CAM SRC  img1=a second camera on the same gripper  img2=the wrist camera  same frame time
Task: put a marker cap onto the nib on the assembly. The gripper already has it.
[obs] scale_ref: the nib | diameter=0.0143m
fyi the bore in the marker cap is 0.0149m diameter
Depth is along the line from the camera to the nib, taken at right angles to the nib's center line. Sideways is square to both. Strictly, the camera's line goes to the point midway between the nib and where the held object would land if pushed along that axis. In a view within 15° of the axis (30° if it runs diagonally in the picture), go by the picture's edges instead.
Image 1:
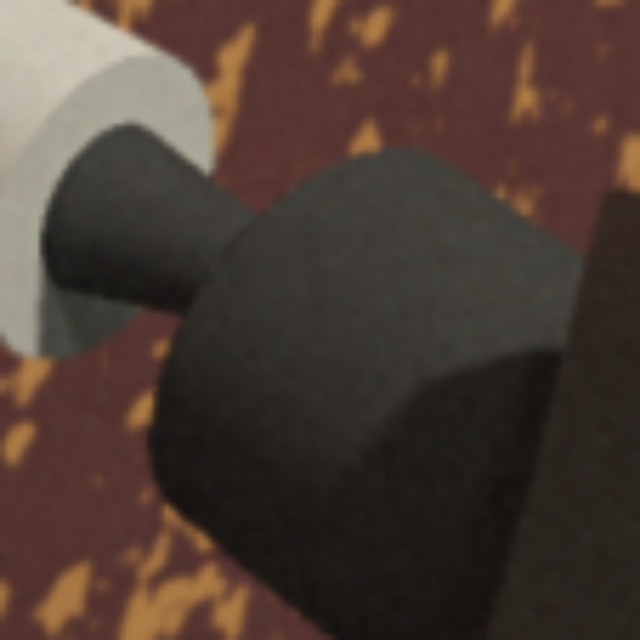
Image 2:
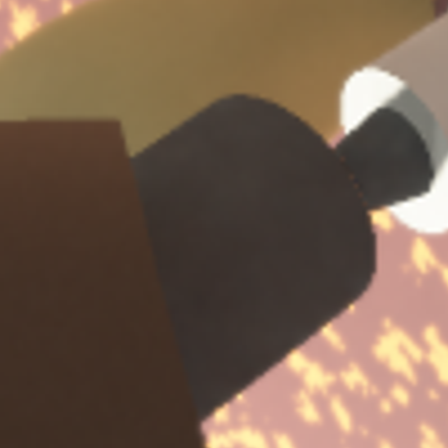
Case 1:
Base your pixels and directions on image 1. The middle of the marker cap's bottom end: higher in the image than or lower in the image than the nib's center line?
lower
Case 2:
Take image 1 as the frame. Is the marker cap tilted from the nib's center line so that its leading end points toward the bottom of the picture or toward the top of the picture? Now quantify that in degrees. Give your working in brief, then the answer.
Leading end at (313, 335)
10 mm back along its center line: (492, 468)
If it were straight, that would be at (519, 433)
The difference has a component of 43.3 px toward the bottom of the picture
At about 27.63 px/mm, that's 43.3 / 27.63 = 1.6 mm
Its tail end leans asin(1.6 / 10) = 9° that way, so its leading end points toward the top of the picture
Answer: 9 deg up
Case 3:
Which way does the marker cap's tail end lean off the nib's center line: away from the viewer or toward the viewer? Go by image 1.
toward
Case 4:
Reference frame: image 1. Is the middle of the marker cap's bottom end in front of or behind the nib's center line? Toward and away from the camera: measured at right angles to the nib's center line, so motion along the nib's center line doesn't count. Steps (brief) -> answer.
Image 1: leading end at (313, 335), nib at (244, 273)
Image 2: leading end at (285, 200), nib at (320, 198)
Let g be the gap along the axis, d the offset away from image 1's camera, and s the offset downward in image 1
s ≈ 1.0 mm
In image 1 it looks 3.5 mm out along the axis: 0.84 g + 0.54 d = 3.5
In image 2 it looks -1.0 mm across the axis (down is positive): -0.93 d + 0.38 s = -1.0
Solving: g = 3.2 mm, d = 1.5 mm
Answer: behind
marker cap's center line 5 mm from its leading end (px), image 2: (235, 238)
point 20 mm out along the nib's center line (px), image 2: (80, 331)
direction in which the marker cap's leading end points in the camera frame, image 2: [0.75, -0.39, 0.54]
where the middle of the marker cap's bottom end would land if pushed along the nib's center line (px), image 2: (321, 180)
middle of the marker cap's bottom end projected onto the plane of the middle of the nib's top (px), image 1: (252, 305)
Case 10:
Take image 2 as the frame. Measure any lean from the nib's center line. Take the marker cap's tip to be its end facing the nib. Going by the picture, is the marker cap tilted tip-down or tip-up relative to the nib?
tip-up
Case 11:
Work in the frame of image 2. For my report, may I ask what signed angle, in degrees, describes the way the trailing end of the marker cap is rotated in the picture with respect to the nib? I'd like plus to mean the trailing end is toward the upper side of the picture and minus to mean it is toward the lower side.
-6°
